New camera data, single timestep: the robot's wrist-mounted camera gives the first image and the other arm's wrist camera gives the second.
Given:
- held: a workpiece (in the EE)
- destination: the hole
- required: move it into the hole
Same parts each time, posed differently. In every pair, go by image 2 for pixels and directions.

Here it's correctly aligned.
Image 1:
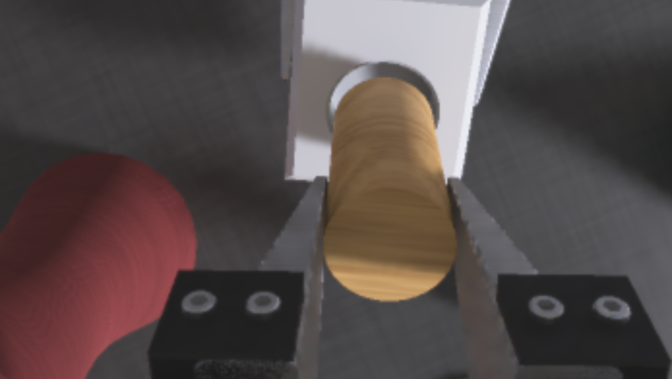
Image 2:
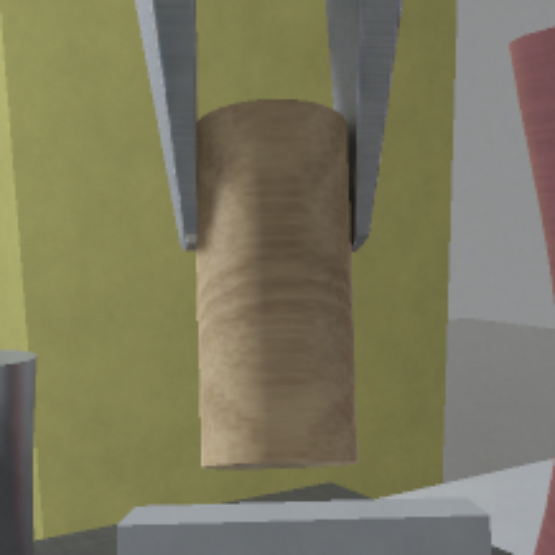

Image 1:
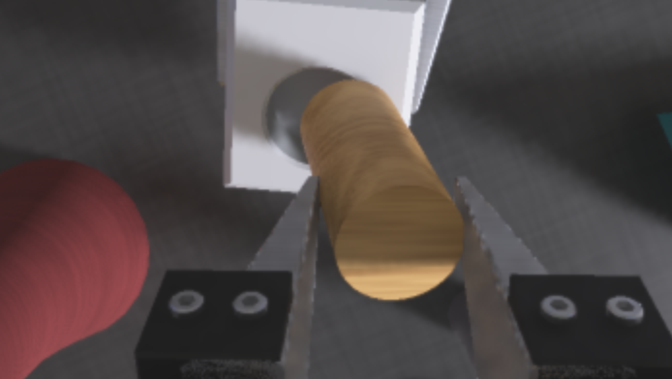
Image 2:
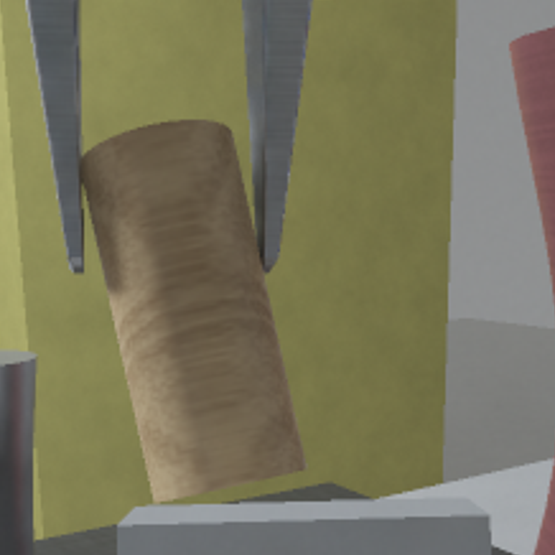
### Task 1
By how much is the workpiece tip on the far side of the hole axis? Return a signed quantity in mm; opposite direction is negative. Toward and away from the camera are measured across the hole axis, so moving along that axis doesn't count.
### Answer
-1.0
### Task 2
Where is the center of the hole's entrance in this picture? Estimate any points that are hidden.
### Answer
(280, 503)

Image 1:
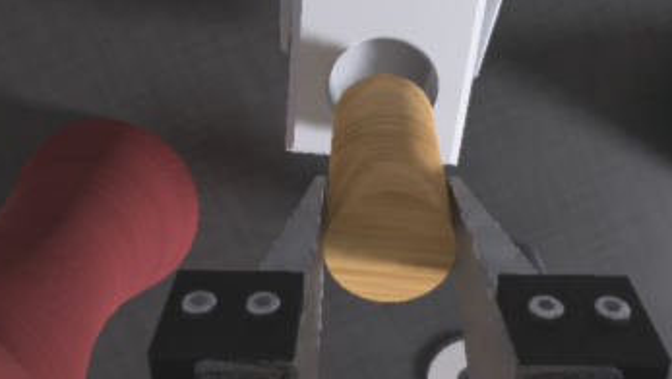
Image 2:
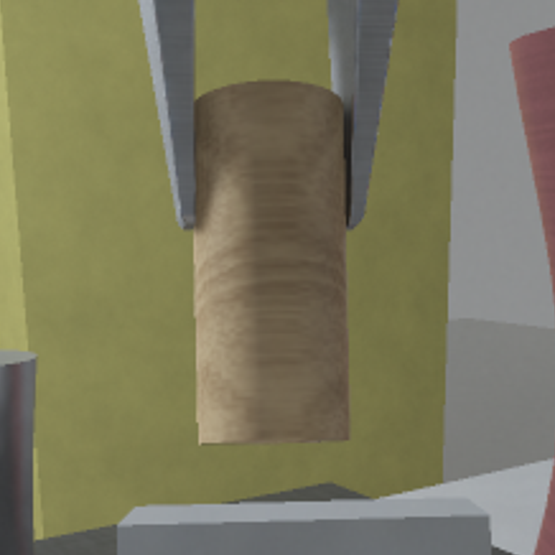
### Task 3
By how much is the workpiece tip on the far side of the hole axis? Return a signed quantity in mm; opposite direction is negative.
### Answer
3.7
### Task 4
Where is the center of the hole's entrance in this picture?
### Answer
(280, 503)

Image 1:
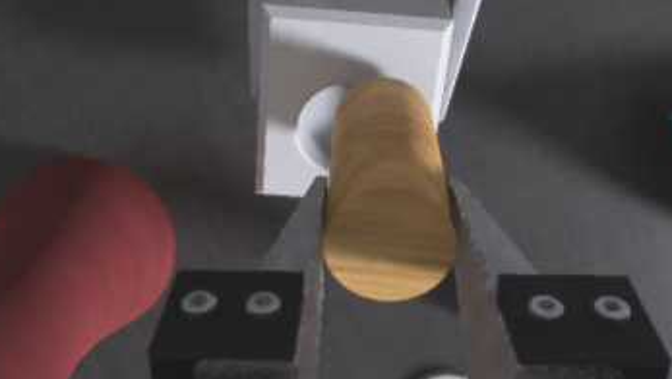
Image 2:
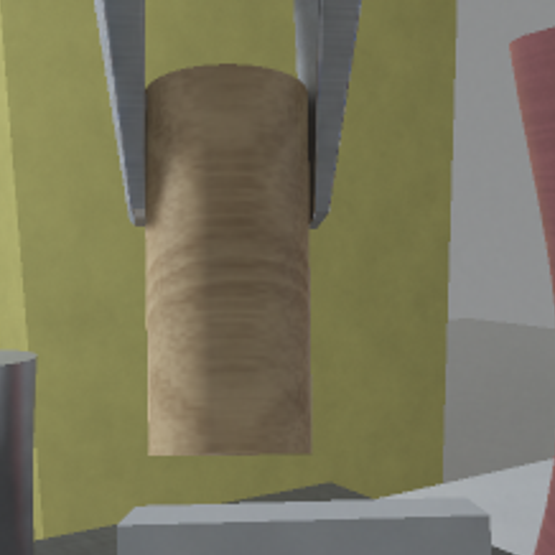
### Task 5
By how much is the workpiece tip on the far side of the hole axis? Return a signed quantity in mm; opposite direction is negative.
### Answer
-7.9
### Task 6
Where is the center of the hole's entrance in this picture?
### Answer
(280, 503)

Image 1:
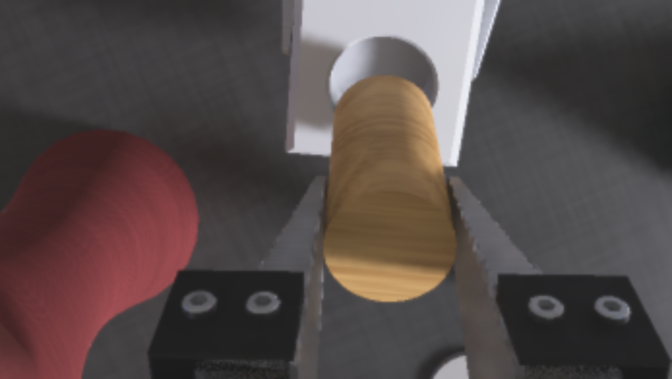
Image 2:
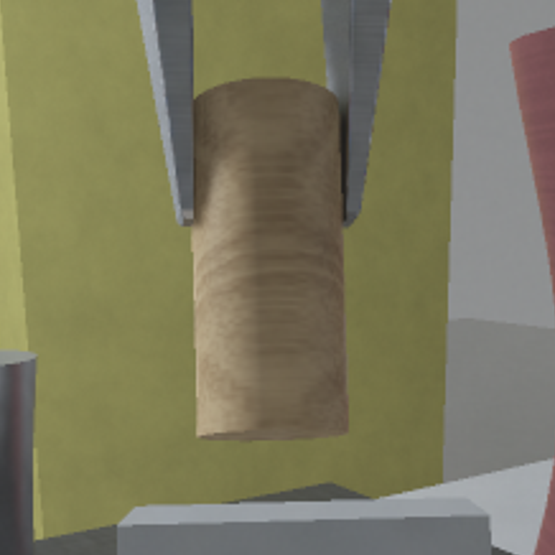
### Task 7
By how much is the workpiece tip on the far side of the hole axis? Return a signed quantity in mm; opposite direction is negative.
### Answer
4.3
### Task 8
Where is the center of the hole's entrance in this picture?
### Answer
(280, 503)

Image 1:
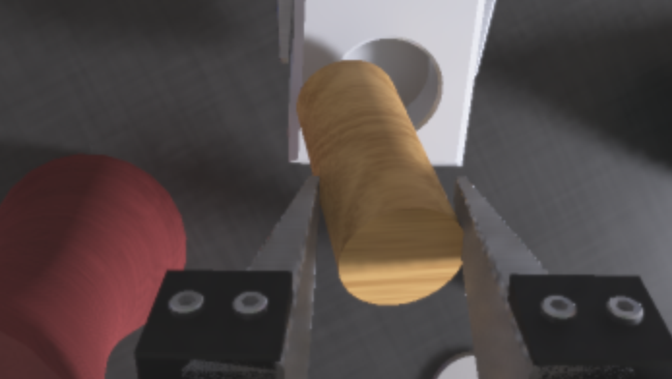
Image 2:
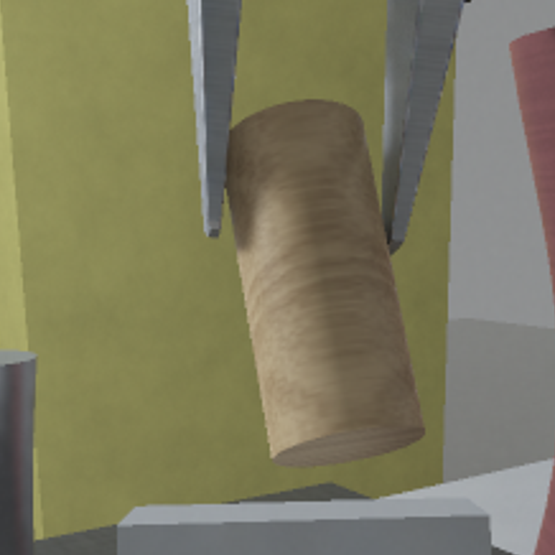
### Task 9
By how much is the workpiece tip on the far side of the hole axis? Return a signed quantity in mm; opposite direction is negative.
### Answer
1.6
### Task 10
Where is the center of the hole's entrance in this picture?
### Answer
(280, 503)
